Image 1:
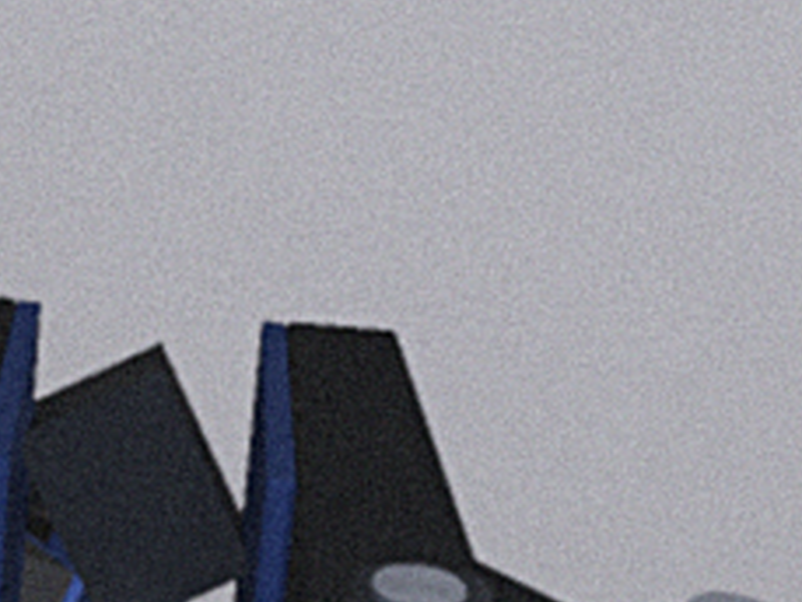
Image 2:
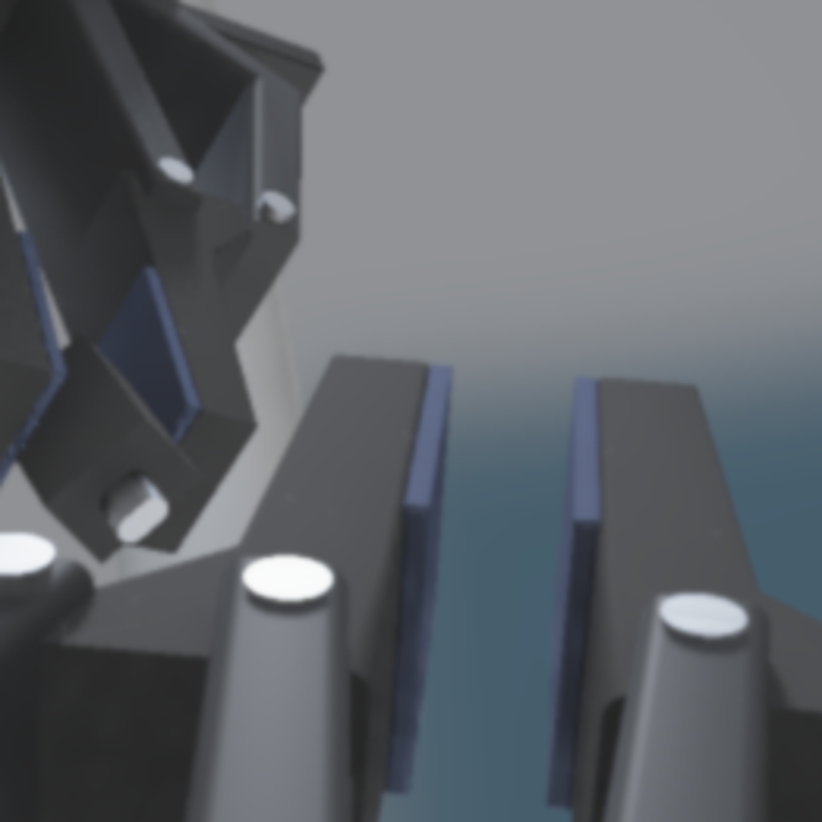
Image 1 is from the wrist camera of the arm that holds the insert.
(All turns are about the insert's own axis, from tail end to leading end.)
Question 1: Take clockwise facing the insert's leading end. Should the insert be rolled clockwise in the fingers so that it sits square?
No
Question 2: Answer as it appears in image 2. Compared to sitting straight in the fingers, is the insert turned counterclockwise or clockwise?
Clockwise
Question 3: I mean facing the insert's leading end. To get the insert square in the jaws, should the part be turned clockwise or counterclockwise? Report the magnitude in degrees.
30 degrees counterclockwise
